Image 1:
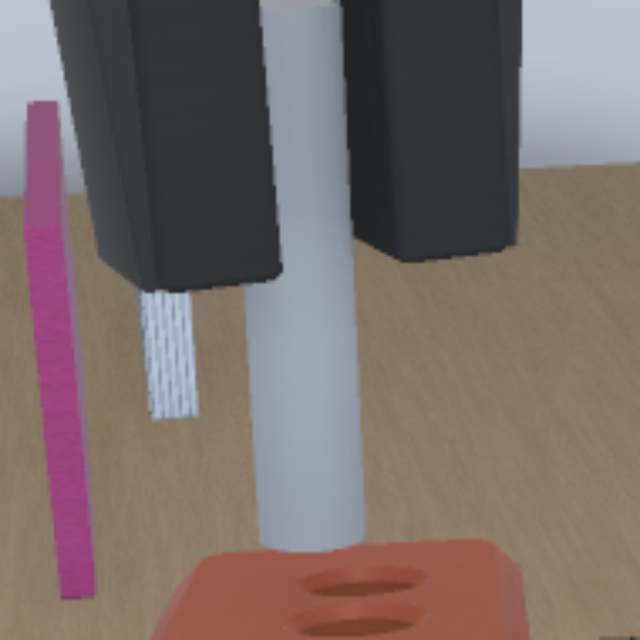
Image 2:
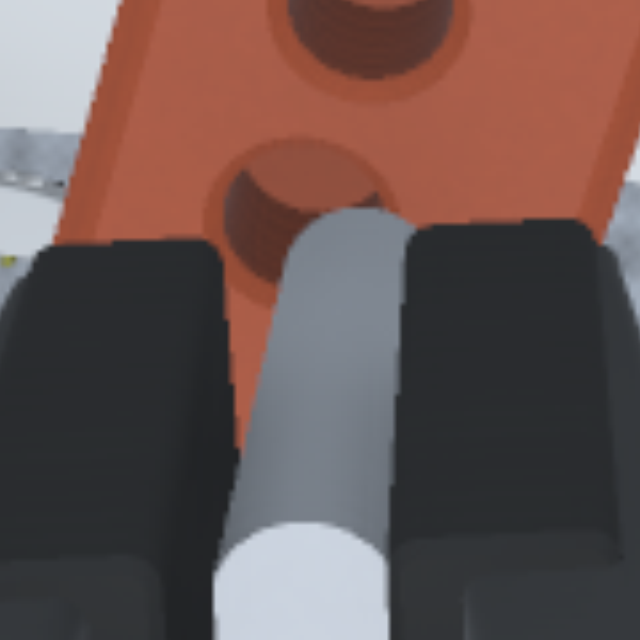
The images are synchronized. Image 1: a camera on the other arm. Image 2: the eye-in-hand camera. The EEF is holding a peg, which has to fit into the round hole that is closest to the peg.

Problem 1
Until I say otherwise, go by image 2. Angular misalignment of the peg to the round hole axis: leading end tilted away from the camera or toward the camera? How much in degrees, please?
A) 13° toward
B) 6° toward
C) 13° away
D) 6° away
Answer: D
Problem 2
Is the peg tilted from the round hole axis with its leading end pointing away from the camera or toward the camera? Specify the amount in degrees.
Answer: away, 6°
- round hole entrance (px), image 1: (362, 580)
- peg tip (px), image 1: (312, 536)
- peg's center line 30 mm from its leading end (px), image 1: (289, 115)
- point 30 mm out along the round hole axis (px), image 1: (334, 160)
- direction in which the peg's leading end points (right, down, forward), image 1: [0.02, 0.94, 0.33]
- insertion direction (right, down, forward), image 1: [0.05, 0.97, 0.22]
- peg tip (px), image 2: (361, 280)
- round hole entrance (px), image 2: (302, 227)
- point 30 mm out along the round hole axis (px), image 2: (244, 536)
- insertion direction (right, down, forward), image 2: [-0.01, -0.42, 0.91]
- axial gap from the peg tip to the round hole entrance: 3.5 mm
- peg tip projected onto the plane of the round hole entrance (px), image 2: (366, 249)
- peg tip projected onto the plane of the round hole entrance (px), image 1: (316, 582)
